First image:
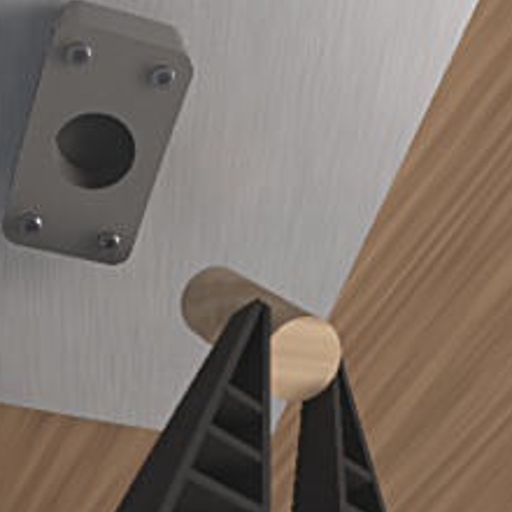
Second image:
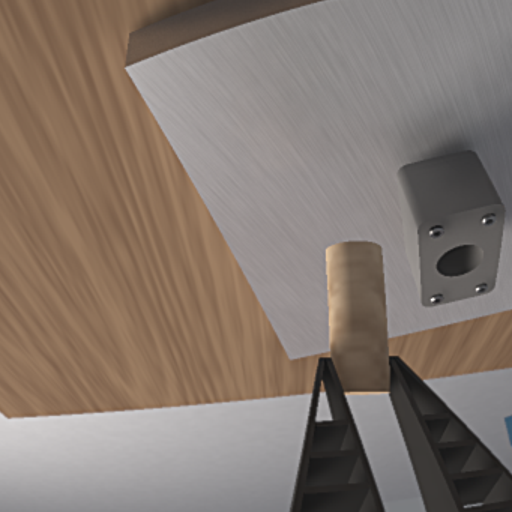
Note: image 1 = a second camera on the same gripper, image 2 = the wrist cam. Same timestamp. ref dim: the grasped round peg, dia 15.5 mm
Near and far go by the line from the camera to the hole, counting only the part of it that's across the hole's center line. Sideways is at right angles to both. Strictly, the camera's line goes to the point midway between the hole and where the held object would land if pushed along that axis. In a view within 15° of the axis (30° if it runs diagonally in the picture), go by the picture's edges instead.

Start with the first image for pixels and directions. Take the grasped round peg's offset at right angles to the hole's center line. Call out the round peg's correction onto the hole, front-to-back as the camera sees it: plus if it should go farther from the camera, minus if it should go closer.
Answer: -36 mm

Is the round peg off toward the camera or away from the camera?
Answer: away from the camera

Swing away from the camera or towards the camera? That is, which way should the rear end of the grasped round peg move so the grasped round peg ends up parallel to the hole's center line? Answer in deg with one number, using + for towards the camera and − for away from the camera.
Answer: -13.3

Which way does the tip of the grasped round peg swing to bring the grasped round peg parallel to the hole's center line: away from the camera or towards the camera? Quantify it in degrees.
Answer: Towards, 13.3 degrees

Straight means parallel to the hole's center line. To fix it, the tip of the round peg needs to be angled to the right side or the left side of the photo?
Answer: It needs to be angled to the right side.

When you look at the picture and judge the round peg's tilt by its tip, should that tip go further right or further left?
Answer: The tip should go further right.

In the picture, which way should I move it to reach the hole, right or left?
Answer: left

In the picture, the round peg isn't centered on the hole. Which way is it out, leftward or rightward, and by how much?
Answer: Rightward, 19 mm
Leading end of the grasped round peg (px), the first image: (214, 301)
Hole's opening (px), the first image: (94, 151)
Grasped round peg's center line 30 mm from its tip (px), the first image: (279, 344)
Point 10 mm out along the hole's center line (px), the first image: (94, 171)
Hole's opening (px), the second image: (460, 261)
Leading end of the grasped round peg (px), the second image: (353, 250)
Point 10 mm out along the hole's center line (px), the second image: (469, 287)
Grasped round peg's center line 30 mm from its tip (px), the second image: (359, 360)
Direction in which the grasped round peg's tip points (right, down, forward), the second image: [0.01, -0.99, 0.17]
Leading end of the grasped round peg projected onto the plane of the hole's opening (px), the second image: (350, 237)
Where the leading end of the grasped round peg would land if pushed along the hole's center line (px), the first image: (211, 290)
